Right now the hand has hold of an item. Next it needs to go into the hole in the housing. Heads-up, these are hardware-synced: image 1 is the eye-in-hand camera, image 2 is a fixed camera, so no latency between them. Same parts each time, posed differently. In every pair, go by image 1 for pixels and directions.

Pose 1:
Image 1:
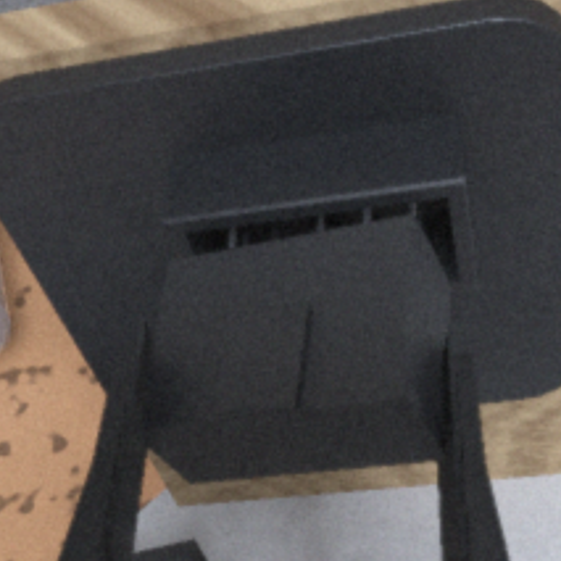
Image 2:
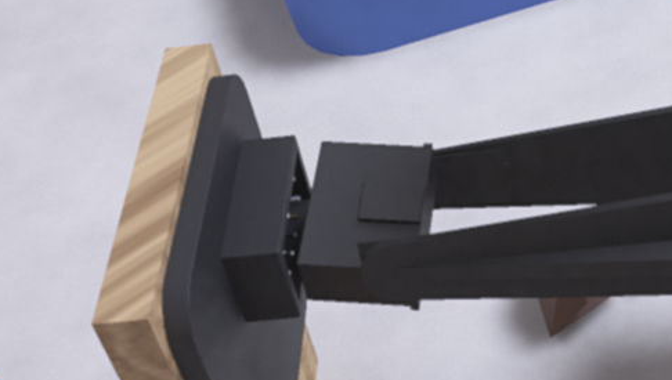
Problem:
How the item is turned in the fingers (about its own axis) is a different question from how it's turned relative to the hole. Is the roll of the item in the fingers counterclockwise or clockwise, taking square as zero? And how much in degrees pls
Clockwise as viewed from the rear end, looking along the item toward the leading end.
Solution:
Counterclockwise, 24.8°
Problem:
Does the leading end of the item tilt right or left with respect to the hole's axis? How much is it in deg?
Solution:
Right, 4.1°
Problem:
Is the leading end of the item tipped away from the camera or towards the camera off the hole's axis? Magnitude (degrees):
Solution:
Towards, 7.8°
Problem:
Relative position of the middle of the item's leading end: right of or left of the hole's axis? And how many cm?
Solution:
Left, 0.20 cm
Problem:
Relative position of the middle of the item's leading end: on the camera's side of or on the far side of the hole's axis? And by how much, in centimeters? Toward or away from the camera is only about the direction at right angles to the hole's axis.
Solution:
Camera's side, 0.18 cm
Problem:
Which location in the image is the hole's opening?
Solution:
(325, 257)

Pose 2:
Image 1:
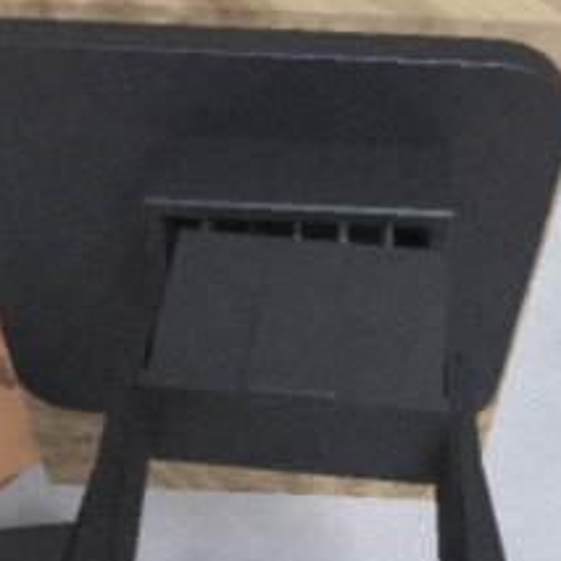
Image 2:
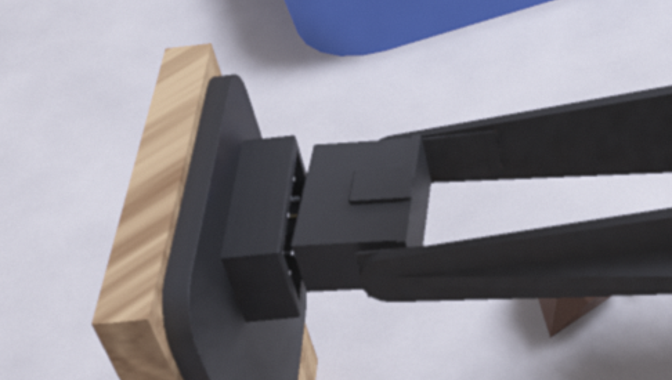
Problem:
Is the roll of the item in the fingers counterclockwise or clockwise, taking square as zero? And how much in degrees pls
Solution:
0.0°
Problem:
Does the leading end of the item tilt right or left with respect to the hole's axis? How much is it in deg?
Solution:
Right, 3.6°
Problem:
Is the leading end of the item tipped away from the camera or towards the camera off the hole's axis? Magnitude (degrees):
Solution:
Away, 0.1°
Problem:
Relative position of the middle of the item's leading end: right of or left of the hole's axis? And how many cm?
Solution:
Right, 0.21 cm
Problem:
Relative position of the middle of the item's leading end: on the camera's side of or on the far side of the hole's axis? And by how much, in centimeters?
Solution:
Far side, 0.01 cm
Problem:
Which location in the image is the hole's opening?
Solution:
(295, 264)

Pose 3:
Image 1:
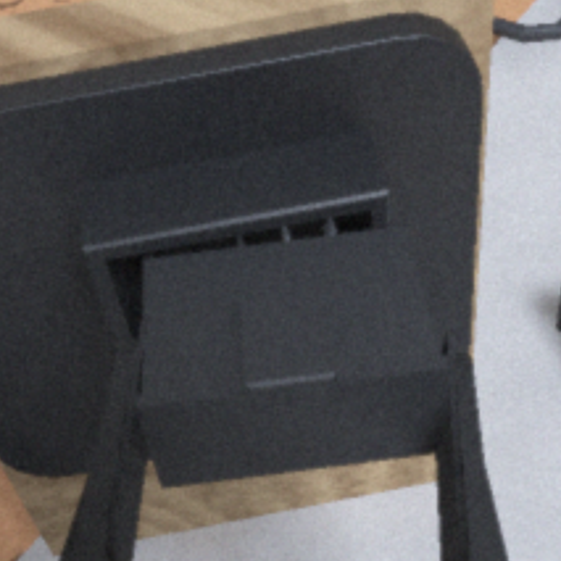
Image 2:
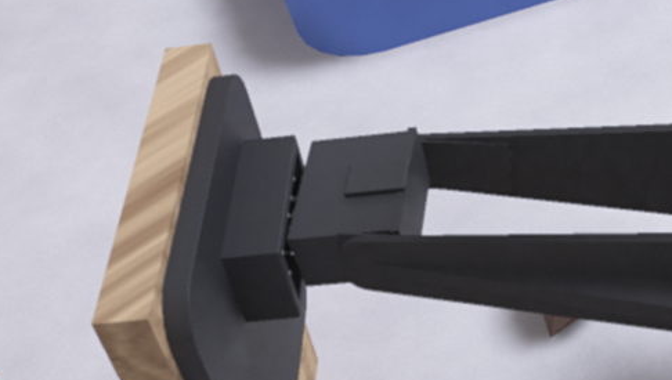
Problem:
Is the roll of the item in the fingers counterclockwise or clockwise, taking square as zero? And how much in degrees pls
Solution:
Counterclockwise, 6.4°
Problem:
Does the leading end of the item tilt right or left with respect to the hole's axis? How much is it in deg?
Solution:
Right, 4.0°
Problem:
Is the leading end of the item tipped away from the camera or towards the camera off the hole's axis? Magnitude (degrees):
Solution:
Away, 3.5°
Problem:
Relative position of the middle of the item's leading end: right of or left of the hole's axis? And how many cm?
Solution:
Right, 0.42 cm
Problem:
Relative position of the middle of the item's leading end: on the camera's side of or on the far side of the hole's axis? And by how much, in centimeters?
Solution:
Far side, 0.06 cm
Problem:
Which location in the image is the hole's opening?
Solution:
(247, 277)

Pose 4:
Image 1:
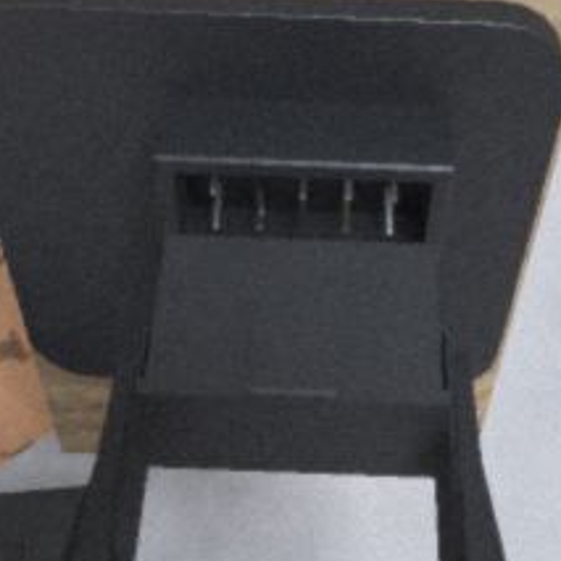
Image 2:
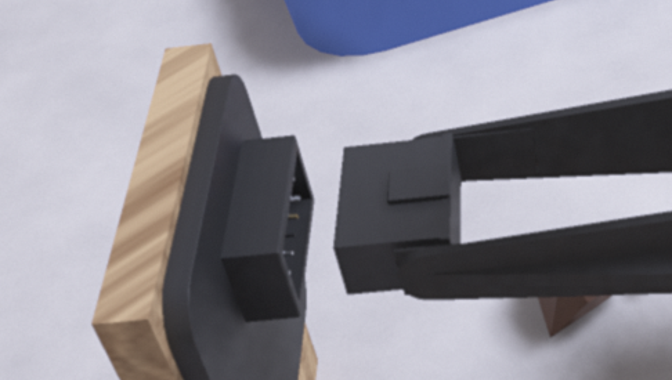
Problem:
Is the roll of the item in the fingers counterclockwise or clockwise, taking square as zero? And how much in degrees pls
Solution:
0.0°
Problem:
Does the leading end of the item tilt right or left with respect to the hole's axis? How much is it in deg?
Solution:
0.0°
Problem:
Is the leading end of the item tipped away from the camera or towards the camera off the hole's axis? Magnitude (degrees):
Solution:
0.0°
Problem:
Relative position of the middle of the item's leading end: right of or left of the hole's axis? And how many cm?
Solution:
0.00 cm
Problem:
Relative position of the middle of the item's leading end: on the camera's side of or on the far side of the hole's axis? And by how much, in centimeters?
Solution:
0.00 cm
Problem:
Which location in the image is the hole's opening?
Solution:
(302, 221)
